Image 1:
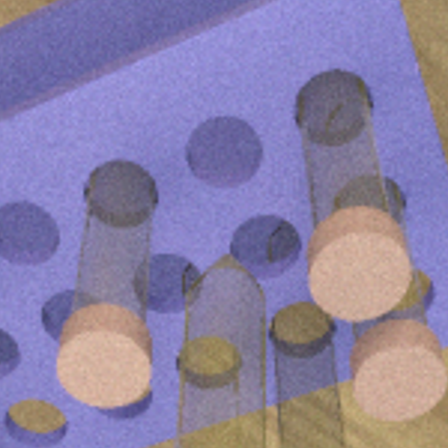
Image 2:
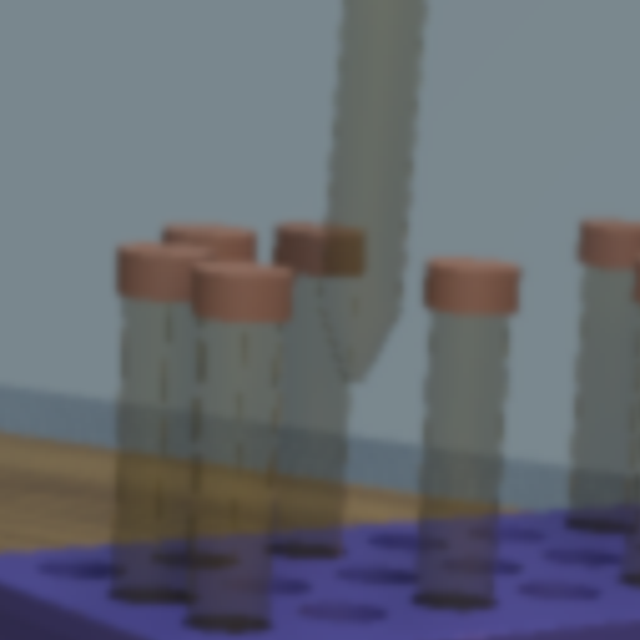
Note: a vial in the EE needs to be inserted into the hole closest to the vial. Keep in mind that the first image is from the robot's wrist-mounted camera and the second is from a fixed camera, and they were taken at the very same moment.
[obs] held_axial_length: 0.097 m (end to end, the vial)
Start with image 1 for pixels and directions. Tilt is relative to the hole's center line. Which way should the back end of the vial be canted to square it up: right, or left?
It should be canted right.

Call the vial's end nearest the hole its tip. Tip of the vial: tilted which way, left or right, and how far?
2° to the right

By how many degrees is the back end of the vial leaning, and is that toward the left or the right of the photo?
2°, toward the left.
